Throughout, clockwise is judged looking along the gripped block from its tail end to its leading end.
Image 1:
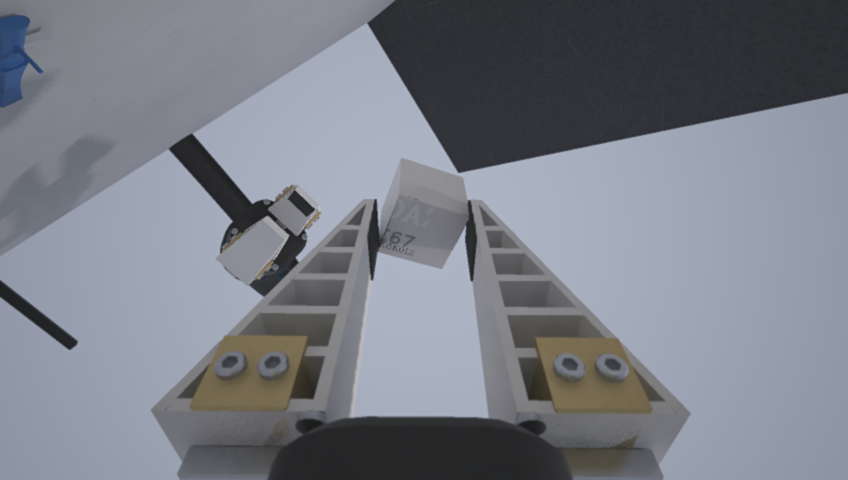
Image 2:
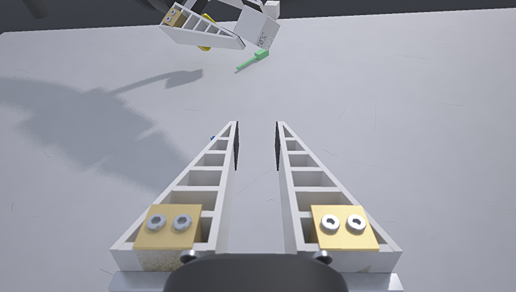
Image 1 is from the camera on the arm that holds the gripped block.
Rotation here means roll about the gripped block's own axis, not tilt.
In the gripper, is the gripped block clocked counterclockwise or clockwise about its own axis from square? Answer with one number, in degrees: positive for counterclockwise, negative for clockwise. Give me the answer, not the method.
-20
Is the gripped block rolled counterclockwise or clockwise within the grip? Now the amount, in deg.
20 degrees clockwise
